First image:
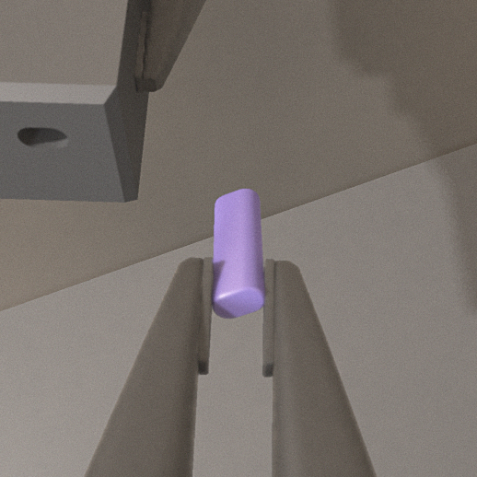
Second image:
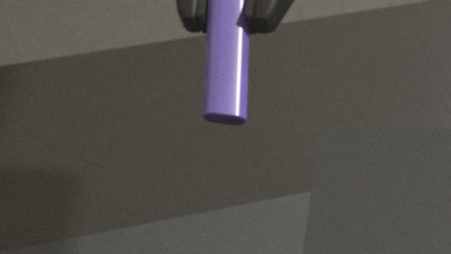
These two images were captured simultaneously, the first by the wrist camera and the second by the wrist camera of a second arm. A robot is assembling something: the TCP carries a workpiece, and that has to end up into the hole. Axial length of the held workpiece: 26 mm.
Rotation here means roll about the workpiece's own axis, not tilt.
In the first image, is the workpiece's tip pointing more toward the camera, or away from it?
away

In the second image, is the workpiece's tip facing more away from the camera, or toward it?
toward

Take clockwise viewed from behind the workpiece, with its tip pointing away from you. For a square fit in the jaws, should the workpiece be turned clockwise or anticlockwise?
clockwise
